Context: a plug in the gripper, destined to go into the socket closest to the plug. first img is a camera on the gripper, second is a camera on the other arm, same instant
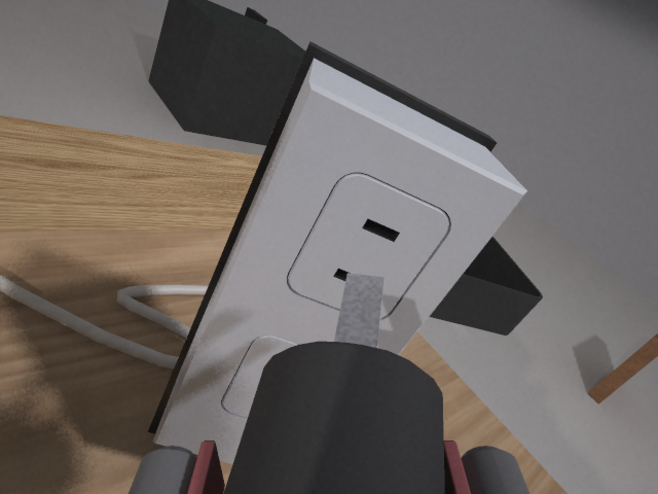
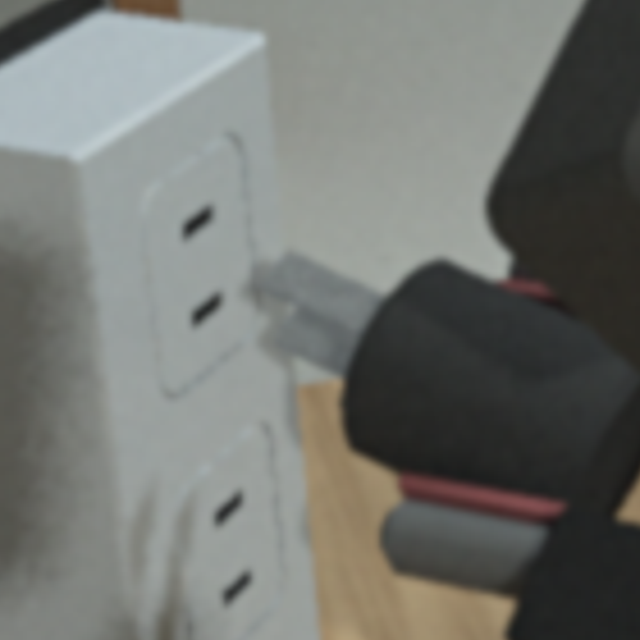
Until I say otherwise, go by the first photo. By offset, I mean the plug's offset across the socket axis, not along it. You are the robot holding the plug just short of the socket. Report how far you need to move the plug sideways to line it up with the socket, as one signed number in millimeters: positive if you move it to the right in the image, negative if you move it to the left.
+1.3 mm
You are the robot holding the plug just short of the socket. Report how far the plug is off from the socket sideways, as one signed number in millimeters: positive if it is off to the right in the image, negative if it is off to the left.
-1.3 mm
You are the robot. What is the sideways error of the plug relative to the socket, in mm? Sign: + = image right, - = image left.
-1.3 mm
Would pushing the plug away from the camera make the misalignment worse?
Yes
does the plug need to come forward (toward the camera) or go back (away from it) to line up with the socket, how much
forward, 2.5 mm
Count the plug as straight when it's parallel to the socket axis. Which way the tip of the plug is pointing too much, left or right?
It points too much to the right.
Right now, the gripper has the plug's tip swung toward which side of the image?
Right
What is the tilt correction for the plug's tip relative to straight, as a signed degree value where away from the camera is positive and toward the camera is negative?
+10°
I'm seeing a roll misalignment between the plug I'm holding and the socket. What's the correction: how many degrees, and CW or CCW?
26° CW
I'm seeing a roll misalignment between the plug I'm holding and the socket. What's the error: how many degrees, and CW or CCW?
26° CCW
